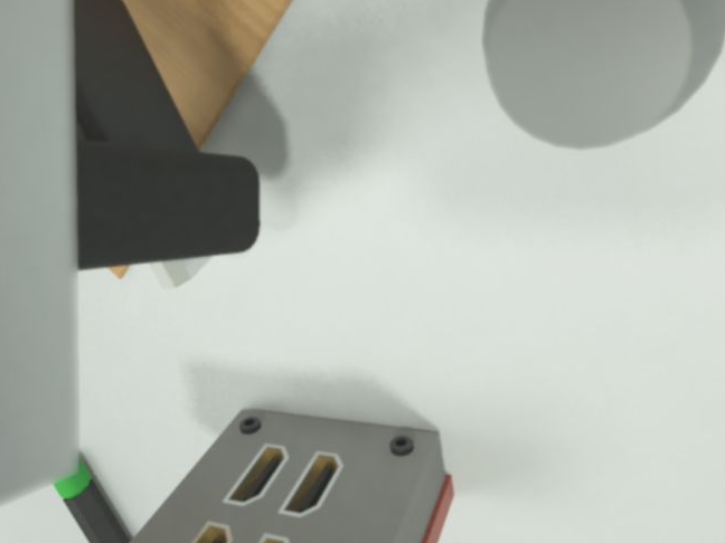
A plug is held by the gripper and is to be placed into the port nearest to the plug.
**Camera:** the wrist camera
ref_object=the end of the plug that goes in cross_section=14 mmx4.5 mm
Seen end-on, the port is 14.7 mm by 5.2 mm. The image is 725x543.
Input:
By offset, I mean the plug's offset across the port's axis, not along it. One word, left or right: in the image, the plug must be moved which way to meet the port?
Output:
right
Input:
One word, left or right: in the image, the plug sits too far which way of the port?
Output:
left
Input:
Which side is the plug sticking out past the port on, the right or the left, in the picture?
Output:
left
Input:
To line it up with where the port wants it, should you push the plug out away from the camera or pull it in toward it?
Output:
Push out
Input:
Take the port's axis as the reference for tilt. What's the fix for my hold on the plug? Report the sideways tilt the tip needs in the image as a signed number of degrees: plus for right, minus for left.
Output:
-13°
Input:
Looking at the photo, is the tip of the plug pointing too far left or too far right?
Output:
It's pointing too far right.
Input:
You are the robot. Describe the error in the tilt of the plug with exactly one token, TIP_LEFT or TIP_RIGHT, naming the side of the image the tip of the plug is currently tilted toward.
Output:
TIP_RIGHT
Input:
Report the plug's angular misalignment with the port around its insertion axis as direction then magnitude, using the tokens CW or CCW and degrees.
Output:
CW 3
